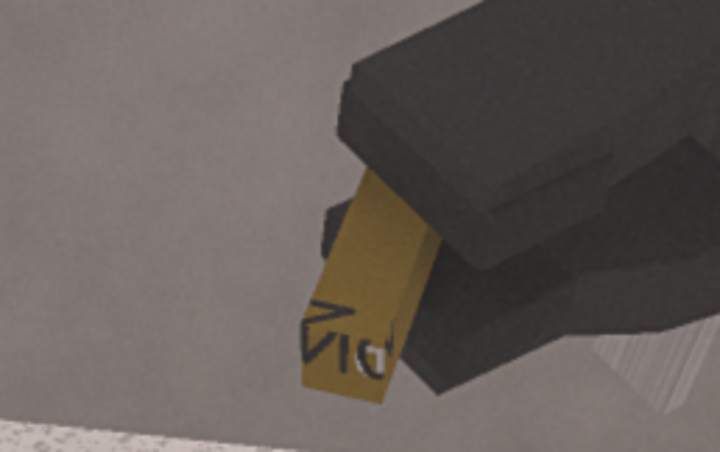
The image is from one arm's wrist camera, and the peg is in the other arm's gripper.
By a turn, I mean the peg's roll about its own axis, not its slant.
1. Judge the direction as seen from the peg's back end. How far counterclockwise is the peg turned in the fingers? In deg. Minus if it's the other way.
-6.3
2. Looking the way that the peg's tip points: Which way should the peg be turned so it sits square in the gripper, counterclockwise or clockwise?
Counterclockwise
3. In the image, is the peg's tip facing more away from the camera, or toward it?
Toward
